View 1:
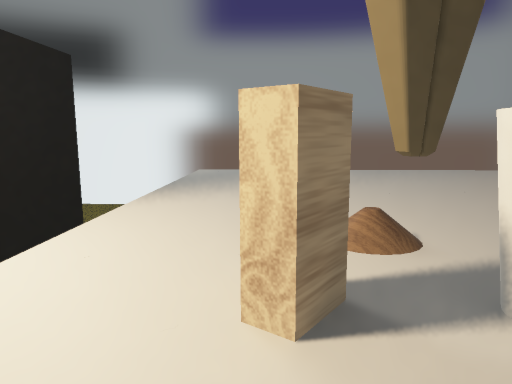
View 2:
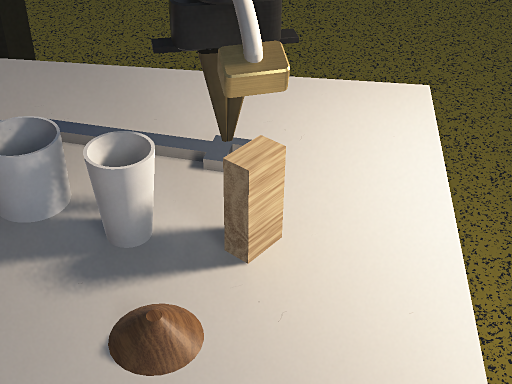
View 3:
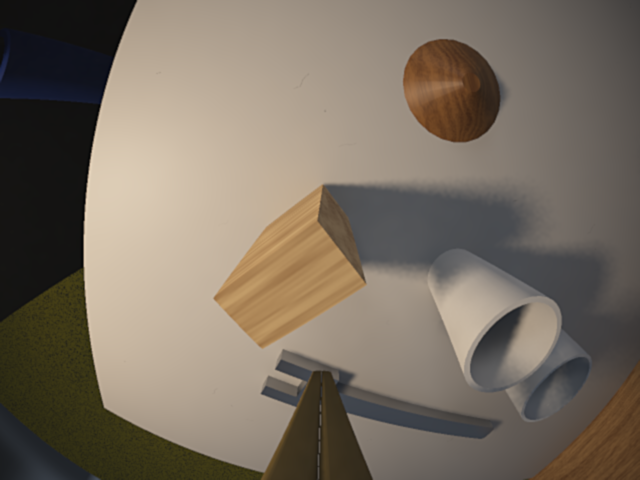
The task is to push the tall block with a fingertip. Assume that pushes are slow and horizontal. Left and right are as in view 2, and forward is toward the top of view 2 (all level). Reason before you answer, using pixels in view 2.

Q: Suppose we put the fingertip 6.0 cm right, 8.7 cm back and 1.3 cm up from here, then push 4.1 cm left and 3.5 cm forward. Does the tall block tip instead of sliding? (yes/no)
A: Center of mass: [254, 200]
Path: [291, 180] to [244, 158]
The push is 9.6 cm up, and the edge of the base is 1.5 cm past the center of mass.
Tipping takes table friction over about 0.2, and most tables have more.
Answer: yes
